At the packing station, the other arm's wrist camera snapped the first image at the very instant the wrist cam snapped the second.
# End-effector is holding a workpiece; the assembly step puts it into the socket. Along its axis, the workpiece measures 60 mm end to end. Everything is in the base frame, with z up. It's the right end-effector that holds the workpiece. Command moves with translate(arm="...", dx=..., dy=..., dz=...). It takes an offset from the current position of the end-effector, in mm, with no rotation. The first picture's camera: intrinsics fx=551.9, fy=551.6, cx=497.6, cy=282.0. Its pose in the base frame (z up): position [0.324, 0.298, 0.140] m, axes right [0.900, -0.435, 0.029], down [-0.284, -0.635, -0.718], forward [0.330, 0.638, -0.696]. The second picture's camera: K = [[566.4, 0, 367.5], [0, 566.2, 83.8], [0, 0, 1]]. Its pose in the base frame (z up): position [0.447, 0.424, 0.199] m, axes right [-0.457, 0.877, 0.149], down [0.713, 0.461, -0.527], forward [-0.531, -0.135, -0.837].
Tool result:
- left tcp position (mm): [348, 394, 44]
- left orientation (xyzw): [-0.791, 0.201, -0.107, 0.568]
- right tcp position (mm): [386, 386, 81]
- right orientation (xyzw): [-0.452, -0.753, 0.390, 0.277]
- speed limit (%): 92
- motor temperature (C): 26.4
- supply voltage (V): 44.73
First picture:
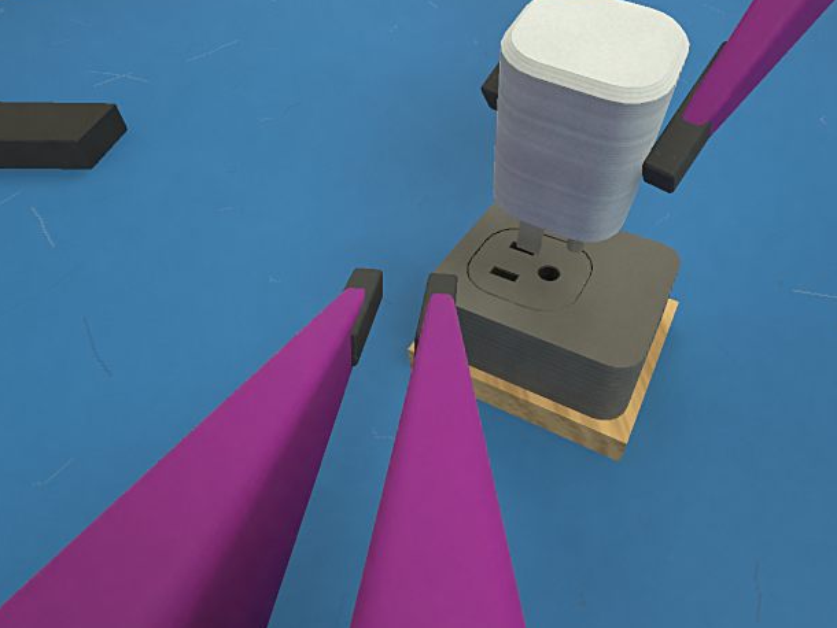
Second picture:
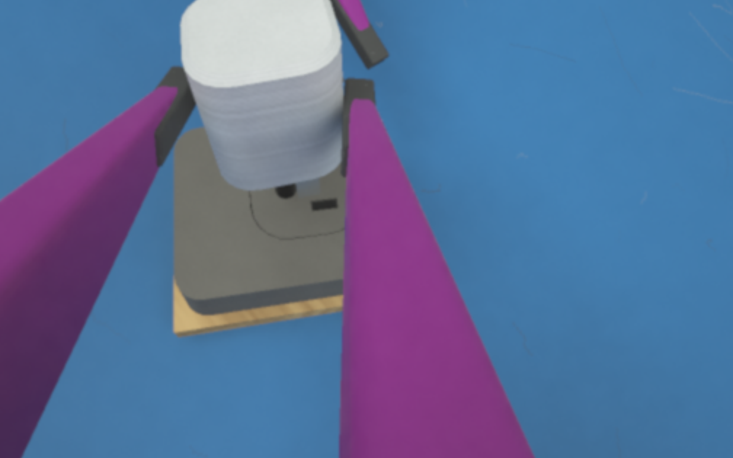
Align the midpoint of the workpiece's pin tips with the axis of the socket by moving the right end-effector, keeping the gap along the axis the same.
translate(arm="right", dx=-5, dy=4, dz=0)
